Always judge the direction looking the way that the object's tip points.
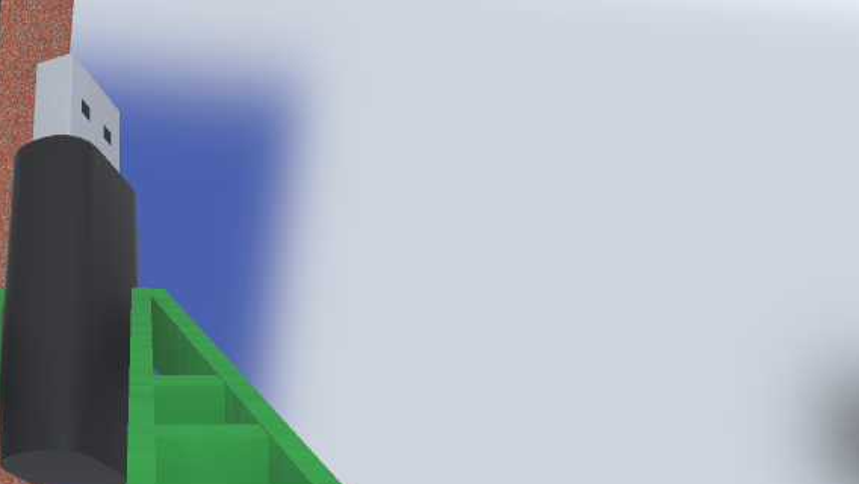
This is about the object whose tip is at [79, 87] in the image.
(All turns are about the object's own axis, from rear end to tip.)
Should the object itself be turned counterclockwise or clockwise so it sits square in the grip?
clockwise
